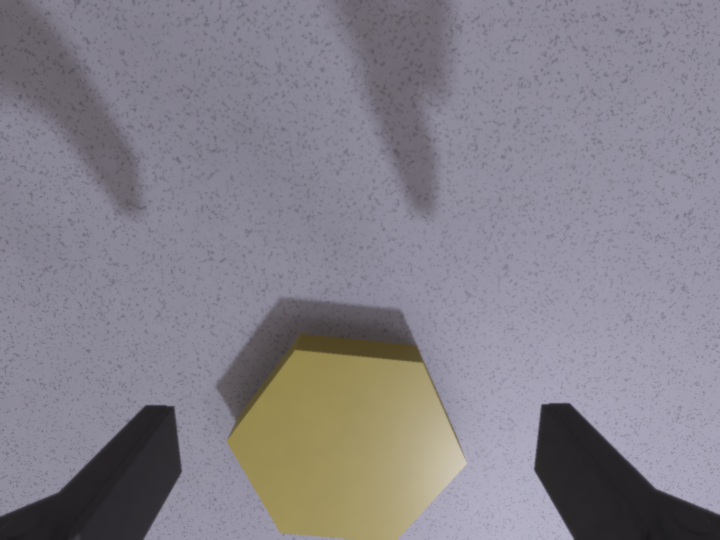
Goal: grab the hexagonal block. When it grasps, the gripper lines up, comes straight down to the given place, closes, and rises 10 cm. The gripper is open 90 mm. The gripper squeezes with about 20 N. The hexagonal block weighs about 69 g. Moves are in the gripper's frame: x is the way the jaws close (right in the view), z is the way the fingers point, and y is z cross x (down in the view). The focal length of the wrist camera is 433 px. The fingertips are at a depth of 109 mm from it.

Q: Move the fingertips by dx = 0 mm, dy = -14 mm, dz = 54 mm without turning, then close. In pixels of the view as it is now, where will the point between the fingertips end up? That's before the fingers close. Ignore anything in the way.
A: [358, 312]

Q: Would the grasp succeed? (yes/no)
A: no

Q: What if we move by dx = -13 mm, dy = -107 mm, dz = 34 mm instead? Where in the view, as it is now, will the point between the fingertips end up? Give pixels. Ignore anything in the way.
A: [309, 12]

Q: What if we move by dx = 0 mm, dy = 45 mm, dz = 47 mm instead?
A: [358, 465]

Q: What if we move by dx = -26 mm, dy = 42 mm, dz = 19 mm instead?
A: [276, 519]

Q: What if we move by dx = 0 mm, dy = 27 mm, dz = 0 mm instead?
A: [358, 526]

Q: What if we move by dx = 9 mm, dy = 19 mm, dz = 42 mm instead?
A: [383, 411]

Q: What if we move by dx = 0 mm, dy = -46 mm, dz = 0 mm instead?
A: [357, 260]
